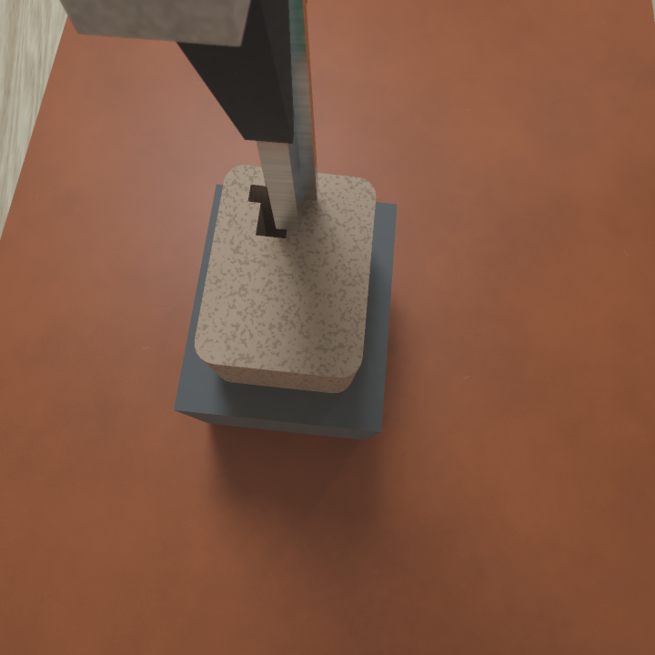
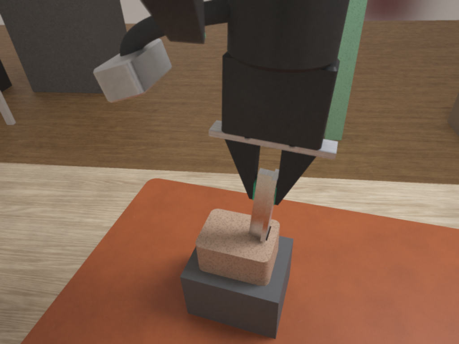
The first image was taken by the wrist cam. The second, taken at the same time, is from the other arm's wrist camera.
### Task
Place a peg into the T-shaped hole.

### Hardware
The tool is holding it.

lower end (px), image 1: x=291, y=208
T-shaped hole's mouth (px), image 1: x=274, y=211
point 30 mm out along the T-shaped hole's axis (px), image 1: x=267, y=158
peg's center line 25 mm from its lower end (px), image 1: x=283, y=156
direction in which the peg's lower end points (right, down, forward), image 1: [0.02, 0.37, 0.93]
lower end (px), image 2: x=258, y=233
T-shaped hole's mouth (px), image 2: x=259, y=231
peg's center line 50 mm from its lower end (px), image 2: x=265, y=192
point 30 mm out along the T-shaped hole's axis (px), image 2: x=259, y=208
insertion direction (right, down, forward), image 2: [0.04, 0.79, 0.61]
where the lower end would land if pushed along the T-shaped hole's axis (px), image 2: x=258, y=235
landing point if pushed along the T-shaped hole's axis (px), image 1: x=291, y=213

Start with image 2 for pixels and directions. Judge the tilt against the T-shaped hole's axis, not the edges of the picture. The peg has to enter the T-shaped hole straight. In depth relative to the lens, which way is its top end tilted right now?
Away from the lens

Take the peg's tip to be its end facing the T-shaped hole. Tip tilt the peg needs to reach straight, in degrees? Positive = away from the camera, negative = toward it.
+2.7°

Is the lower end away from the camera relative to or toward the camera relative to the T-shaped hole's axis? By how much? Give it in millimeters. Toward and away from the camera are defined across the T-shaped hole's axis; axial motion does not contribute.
toward, 5.9 mm

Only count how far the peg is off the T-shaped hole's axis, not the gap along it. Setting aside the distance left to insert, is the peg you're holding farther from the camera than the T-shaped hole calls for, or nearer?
Nearer

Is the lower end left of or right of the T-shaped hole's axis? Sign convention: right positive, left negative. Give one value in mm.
-1.2

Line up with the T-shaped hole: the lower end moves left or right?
right

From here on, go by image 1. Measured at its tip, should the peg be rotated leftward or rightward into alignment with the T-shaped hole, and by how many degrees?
Leftward, 2.8°

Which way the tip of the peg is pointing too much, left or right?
It points too much to the right.
